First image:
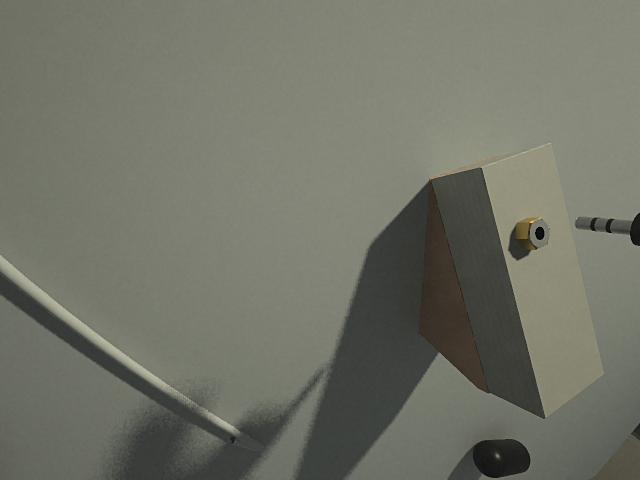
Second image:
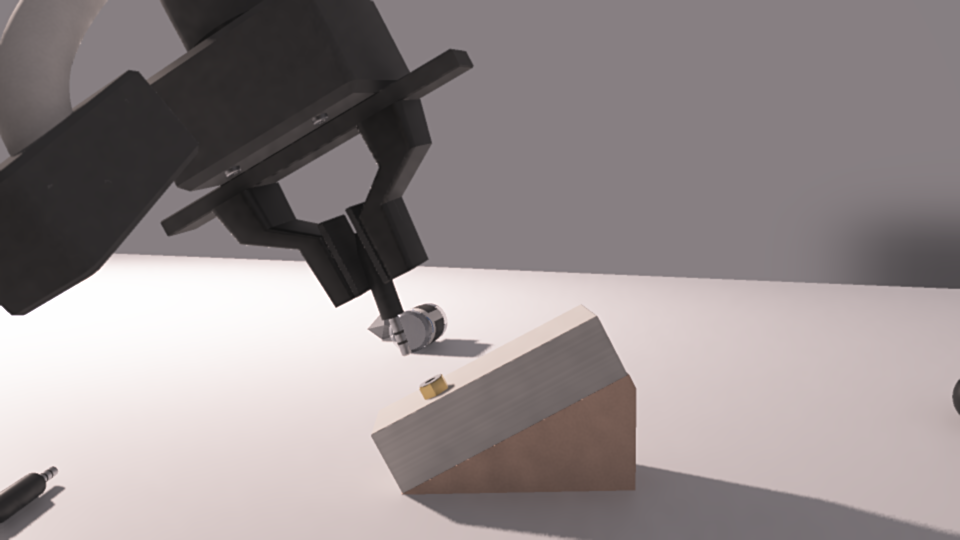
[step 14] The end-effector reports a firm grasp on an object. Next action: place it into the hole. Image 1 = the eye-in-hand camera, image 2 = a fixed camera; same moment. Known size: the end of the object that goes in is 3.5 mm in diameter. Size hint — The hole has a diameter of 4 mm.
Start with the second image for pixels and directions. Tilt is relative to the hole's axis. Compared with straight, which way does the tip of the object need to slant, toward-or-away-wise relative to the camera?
Toward the camera
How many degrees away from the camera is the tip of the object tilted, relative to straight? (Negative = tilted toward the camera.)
2.4°
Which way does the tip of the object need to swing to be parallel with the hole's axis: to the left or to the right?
right
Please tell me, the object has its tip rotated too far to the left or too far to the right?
Too far to the left.
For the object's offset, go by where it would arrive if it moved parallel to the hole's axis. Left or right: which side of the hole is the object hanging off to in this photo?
left
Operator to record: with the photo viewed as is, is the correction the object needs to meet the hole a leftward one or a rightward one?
Rightward
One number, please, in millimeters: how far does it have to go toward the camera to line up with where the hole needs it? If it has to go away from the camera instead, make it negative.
+1 mm
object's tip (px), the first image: (577, 222)
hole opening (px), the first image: (539, 233)
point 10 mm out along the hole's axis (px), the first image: (574, 232)
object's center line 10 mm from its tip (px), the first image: (620, 226)
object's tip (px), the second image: (407, 354)
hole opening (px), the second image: (430, 380)
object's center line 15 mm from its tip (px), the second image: (392, 313)
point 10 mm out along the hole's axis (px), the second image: (416, 354)
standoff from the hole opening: 1.1 cm
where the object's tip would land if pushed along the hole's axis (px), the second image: (422, 384)
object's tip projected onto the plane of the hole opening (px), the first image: (538, 224)
